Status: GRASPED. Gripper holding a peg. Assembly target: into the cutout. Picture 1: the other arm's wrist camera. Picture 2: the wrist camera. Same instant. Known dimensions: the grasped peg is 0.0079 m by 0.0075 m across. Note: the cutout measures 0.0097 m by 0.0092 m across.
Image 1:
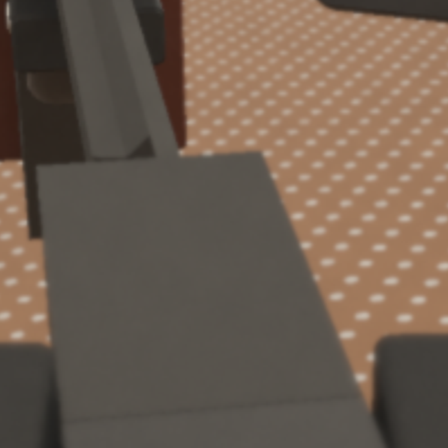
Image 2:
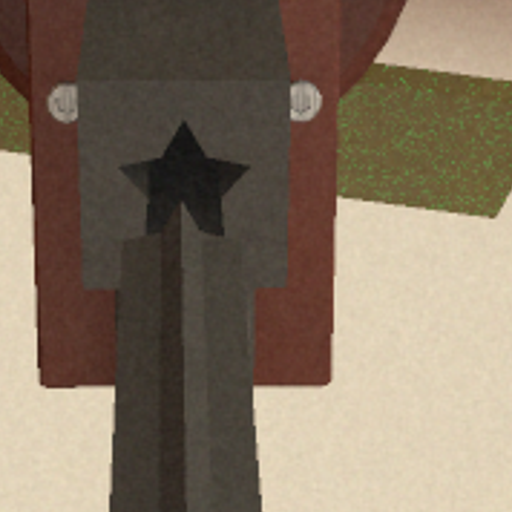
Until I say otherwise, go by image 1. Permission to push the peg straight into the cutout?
Yes. It's lined up and straight, so guide it straight in.
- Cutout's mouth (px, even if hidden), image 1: (153, 256)
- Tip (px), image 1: (135, 182)
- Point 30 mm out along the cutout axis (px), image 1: (119, 106)
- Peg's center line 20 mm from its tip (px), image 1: (113, 92)
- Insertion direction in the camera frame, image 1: [0.14, 0.48, -0.87]
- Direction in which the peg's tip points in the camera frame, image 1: [0.14, 0.49, -0.86]
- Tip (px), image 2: (181, 258)
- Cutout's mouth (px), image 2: (184, 187)
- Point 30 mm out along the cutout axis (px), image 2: (185, 356)
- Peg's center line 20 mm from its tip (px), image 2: (183, 385)
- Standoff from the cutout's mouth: 13.9 mm
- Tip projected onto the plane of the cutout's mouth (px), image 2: (180, 187)
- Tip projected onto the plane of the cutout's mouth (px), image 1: (153, 259)
